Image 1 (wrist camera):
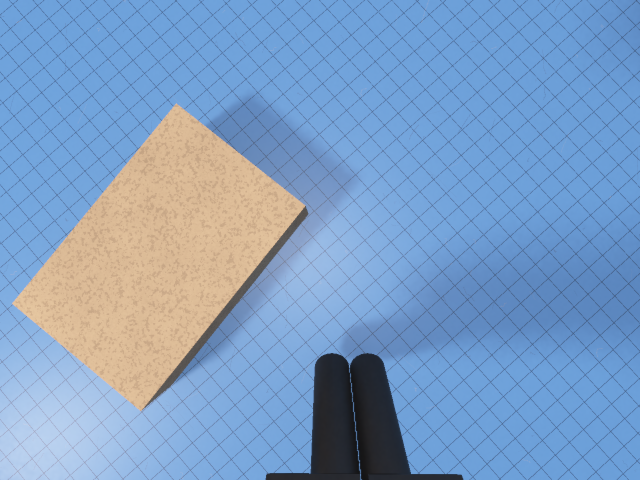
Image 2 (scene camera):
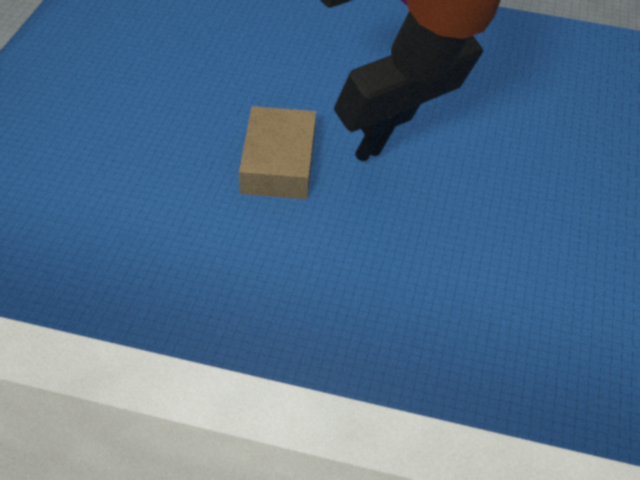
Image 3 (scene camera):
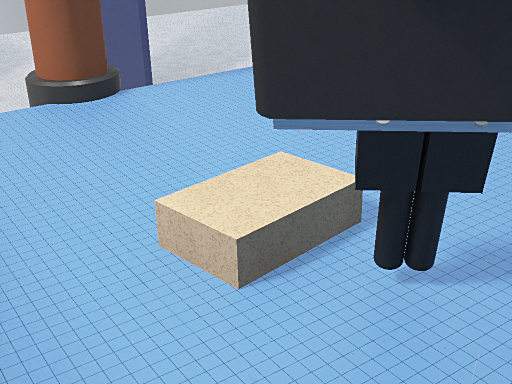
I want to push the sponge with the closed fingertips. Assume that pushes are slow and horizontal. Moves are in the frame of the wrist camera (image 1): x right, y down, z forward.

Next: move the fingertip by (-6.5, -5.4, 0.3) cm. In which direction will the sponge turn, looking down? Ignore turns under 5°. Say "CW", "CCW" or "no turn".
CCW

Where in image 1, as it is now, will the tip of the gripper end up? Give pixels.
(191, 233)

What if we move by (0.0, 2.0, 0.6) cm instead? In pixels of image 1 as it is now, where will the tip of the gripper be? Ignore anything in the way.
(348, 411)

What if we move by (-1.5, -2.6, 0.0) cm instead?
(312, 303)

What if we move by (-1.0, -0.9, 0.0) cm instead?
(324, 344)

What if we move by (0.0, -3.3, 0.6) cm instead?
(348, 284)

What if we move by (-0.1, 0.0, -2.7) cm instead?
(353, 396)
